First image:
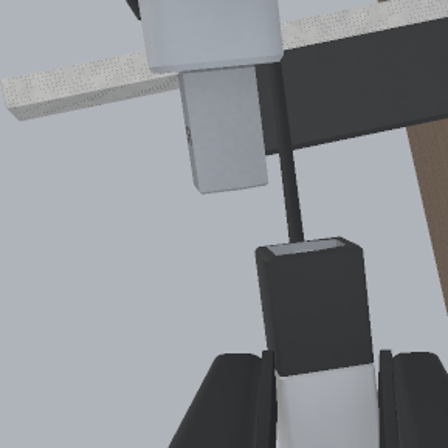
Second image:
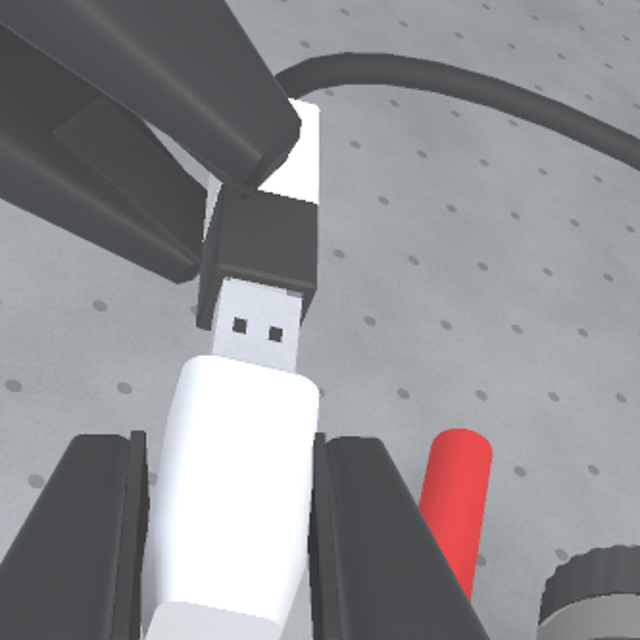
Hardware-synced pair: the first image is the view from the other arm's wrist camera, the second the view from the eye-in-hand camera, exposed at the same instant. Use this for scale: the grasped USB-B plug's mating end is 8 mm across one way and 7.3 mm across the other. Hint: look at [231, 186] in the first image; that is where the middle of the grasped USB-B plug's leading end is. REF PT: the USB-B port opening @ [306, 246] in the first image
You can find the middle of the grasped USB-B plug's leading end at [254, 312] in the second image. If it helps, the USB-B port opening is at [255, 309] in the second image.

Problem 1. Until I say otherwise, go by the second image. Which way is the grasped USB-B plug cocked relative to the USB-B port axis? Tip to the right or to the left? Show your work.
Tip at [254, 312]
30 mm back along its center line: [221, 565]
If it were straight, that would be at [241, 569]
The difference has a component of 20.0 px to the left
At about 11.61 px/mm, that's 20.0 / 11.61 = 1.7 mm
Its tail end leans asin(1.7 / 30) = 3° that way, so its tip points to the right
Answer: Right
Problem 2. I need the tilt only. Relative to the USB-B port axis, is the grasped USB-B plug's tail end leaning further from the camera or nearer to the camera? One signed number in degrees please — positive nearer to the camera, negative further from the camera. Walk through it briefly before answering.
If it were straight, the grasped USB-B plug would be seen about 47° from end-on
It's seen about 47° from end-on
Its tail end leans 47 - 47 = 0°
Answer: 0
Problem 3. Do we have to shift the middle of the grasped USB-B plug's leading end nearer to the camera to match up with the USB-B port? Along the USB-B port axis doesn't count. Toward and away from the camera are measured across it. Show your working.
The second image: tip at [254, 312], USB-B port at [255, 309]
The first image: tip at [231, 186], USB-B port at [306, 246]
Let g be the gap along the axis, d the offset away from the second image's camera, and s the offset to the right in the second image
s ≈ 0.0 mm
In the second image it looks 0.3 mm out along the axis: 0.73 g + 0.68 d = 0.3
In the first image it looks -7.2 mm across the axis (right is positive): 0.93 d - 0.36 s = -7.2
Solving: g = 7.6 mm, d = -7.7 mm
Answer: No
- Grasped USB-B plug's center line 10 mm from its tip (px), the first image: [218, 88]
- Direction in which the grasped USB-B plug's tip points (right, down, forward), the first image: [0.09, 0.94, 0.33]
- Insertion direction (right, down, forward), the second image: [0.03, -0.83, 0.56]
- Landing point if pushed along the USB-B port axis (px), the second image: [257, 258]
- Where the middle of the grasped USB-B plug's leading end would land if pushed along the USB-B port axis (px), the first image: [240, 256]
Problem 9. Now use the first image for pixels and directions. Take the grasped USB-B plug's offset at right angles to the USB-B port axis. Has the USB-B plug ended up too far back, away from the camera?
No
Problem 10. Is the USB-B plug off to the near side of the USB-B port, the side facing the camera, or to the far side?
near
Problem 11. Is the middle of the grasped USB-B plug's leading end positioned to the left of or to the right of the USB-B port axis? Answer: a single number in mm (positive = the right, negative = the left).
-7.3
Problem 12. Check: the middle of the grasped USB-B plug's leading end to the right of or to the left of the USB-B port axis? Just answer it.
Left
